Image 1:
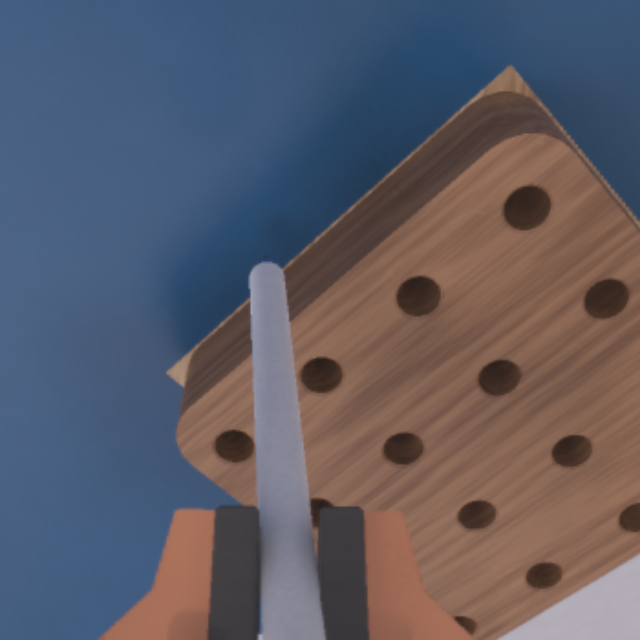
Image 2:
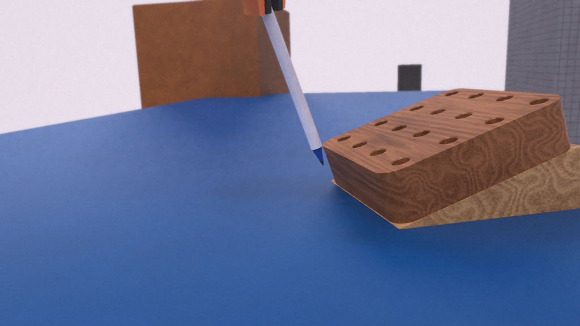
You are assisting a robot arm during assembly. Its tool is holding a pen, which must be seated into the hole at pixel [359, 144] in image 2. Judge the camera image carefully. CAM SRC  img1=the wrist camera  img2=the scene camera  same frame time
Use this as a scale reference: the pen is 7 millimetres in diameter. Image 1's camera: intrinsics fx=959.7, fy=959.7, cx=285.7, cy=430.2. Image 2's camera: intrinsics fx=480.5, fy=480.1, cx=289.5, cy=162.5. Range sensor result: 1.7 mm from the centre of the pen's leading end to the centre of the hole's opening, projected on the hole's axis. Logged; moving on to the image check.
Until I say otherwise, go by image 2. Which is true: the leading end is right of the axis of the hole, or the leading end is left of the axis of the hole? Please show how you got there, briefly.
Leading end at (323, 165), hole at (359, 144)
Gap along the axis ≈ 1.7 mm
Pushed straight in, it lands at (324, 167)
Its miss has a component of 40.9 px left
Scale that way ≈ 1.61 px/mm
Offset = 40.9 / 1.61 = 25.4 mm
So: Left
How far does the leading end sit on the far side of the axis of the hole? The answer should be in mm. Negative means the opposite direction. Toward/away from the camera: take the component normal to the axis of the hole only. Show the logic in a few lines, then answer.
Image 2: leading end at (323, 165), hole at (359, 144)
Image 1: leading end at (265, 257), hole at (419, 297)
Let g be the gap along the axis, d the offset away from image 2's camera, and s the offset to the right in image 2
s ≈ -25.3 mm
In image 2 it looks -5.2 mm out along the axis: 0.96 g + 0.27 d + 0.01 s = -5.2
In image 1 it looks -29.4 mm across the axis (right is positive): 0.97 d + 0.23 s = -29.4
Solving: g = 1.7 mm, d = -24.3 mm
So: -24.3
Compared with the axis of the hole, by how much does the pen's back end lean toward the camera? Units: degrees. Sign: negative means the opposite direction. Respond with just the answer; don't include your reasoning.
-4
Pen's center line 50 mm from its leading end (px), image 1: (273, 369)
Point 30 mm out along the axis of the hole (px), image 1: (435, 368)
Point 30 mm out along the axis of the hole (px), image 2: (345, 100)
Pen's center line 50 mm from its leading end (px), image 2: (294, 86)
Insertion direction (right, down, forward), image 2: [0.34, 0.91, 0.26]
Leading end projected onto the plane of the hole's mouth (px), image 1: (265, 253)
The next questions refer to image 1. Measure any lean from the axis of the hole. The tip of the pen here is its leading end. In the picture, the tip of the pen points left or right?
left
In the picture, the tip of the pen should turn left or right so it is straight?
right
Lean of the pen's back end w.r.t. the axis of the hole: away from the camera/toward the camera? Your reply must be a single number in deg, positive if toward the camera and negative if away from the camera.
+2
